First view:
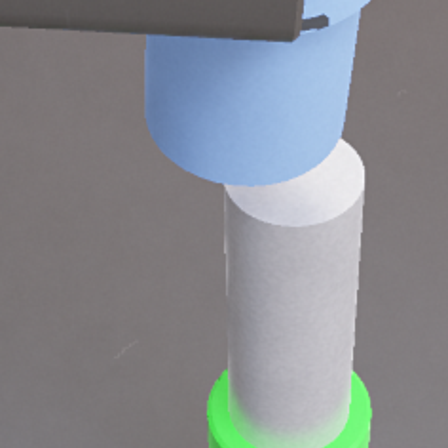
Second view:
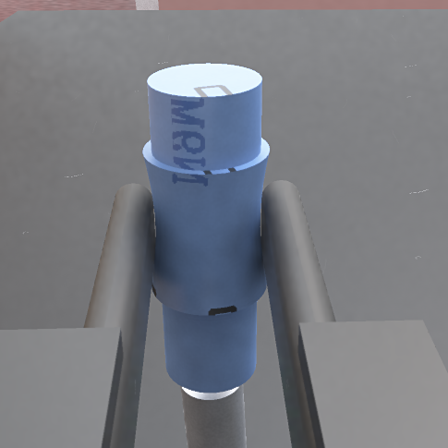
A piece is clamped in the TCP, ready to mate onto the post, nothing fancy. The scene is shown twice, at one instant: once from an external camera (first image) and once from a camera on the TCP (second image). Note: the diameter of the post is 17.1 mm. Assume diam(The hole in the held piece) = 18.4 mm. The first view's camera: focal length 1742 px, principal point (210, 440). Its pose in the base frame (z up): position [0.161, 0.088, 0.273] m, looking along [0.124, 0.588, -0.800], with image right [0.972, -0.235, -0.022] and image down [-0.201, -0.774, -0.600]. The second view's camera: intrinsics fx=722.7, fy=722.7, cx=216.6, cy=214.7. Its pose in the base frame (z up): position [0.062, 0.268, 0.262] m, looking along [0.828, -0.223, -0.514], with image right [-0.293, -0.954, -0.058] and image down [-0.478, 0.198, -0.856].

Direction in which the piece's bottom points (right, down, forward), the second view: [0.01, 0.89, 0.46]
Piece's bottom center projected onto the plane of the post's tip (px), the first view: (245, 177)
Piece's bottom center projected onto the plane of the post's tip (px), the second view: (213, 392)
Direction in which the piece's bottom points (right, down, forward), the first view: [-0.04, 0.56, 0.83]
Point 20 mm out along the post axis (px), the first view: (296, 45)
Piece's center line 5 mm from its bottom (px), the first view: (247, 82)
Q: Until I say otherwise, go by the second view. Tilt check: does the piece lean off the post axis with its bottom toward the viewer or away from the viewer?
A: Toward
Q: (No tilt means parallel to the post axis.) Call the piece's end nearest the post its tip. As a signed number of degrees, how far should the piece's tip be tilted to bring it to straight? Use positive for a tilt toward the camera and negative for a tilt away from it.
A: -4°
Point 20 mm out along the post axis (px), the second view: (206, 319)
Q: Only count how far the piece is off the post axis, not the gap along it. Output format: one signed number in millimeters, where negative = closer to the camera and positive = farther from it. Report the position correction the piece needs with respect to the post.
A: 5.9
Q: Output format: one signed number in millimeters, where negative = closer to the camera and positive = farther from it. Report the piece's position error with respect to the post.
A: -5.9
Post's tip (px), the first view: (294, 175)
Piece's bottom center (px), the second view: (210, 363)
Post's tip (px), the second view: (211, 376)
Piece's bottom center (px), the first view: (244, 113)
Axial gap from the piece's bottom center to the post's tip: 0.0102 m
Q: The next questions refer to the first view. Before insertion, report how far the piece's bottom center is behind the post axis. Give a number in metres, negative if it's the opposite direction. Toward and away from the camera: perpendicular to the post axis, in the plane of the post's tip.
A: -0.0004
